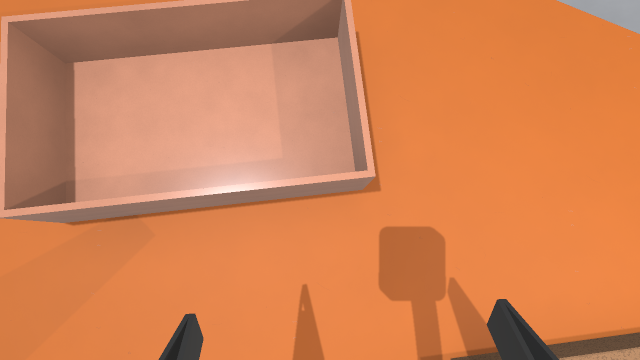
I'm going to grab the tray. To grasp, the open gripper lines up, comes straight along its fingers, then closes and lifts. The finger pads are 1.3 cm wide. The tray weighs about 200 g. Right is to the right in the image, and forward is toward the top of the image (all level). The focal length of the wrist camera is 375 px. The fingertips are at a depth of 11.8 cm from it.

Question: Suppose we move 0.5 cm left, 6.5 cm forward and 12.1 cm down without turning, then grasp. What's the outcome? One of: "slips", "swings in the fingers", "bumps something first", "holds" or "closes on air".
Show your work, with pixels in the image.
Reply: Open fingertips: (251, 181) and (390, 175)
Their height above the table: 2.4 cm
Way in: a finger hits the tray at (241, 193).
Answer: bumps something first

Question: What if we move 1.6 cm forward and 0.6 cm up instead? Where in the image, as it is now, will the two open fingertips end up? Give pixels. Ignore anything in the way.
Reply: (196, 274) and (497, 261)

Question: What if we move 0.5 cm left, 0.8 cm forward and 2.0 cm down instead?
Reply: (203, 291) and (452, 280)

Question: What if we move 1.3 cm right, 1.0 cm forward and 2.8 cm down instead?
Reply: (255, 282) and (488, 272)

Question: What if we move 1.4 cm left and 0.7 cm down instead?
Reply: (164, 321) and (441, 308)

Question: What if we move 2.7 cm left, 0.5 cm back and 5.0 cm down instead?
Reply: (169, 313) and (379, 303)

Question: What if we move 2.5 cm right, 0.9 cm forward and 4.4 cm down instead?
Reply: (289, 280) and (500, 271)

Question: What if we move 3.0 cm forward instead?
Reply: (204, 228) and (484, 216)
